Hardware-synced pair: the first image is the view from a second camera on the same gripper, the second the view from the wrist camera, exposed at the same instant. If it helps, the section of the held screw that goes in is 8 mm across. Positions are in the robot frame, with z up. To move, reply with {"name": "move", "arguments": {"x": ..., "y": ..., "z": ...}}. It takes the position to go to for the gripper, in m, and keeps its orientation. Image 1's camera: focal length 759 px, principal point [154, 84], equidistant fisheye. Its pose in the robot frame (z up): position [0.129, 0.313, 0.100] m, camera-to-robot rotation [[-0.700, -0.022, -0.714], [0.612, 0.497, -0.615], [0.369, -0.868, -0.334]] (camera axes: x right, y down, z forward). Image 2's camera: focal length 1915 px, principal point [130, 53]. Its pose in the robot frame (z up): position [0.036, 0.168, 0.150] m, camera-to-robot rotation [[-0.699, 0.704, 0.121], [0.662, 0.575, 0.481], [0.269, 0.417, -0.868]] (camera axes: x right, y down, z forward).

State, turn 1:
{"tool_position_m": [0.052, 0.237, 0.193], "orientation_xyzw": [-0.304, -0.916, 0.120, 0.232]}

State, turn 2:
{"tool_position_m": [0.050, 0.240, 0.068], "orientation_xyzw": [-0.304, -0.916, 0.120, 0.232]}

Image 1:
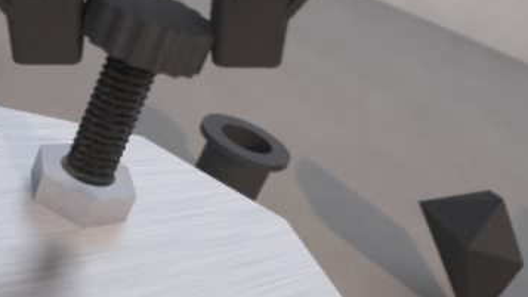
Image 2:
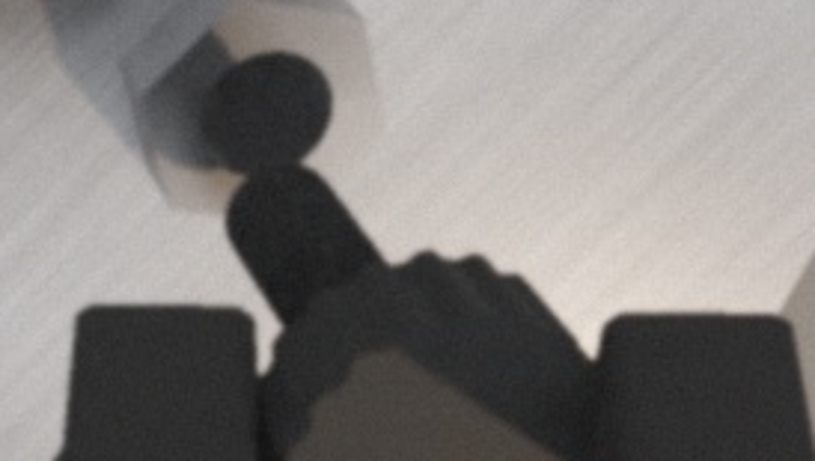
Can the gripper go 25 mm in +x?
{"name": "move", "arguments": {"x": 0.075, "y": 0.240, "z": 0.068}}

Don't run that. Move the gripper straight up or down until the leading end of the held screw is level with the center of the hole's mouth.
{"name": "move", "arguments": {"x": 0.050, "y": 0.240, "z": 0.065}}
